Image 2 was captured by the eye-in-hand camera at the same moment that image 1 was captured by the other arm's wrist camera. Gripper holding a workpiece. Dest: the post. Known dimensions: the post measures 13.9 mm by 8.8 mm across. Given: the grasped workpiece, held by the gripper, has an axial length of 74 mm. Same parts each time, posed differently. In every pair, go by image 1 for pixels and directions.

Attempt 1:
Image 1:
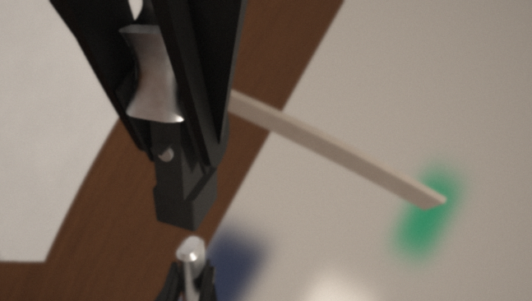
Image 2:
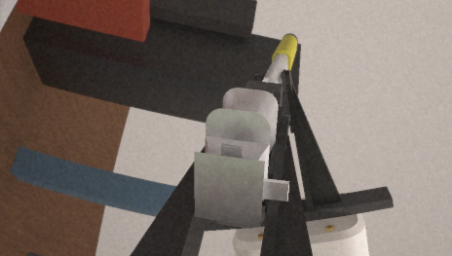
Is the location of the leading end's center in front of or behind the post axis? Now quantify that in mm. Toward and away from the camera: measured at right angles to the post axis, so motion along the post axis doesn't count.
0.0 mm

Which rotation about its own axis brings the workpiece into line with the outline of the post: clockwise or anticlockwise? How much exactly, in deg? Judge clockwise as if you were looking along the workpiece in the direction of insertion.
0 degrees

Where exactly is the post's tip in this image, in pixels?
(190,245)

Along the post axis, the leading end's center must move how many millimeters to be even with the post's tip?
18.4 mm

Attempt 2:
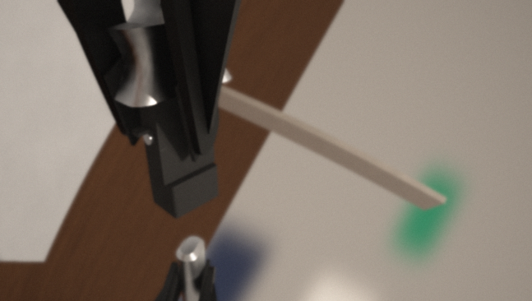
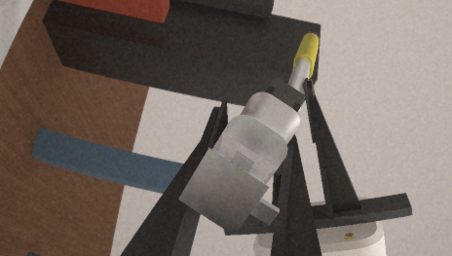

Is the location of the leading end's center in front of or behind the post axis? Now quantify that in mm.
behind, 7.3 mm

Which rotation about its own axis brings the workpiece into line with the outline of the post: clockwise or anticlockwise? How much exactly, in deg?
anticlockwise, 26 degrees

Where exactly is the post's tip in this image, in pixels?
(190,245)

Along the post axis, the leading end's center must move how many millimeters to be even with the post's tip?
17.0 mm

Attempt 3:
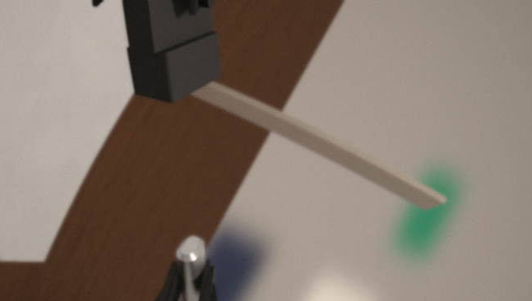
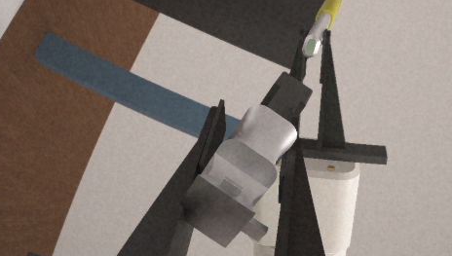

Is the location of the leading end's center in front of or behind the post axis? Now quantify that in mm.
in front, 2.6 mm

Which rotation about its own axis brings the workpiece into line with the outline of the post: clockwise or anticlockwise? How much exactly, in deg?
anticlockwise, 15 degrees

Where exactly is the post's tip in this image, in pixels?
(190,245)

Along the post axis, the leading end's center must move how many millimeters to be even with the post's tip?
64.4 mm

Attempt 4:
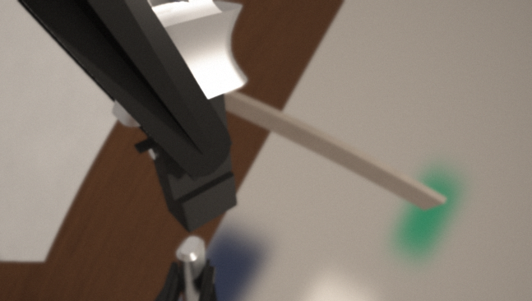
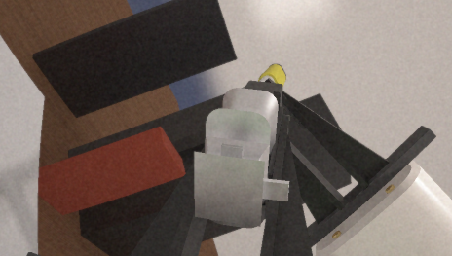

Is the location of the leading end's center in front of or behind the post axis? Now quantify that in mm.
in front, 2.1 mm

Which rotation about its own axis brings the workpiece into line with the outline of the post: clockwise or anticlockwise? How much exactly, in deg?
anticlockwise, 34 degrees

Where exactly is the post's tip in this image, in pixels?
(190,245)

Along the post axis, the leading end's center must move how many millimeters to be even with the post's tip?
20.5 mm
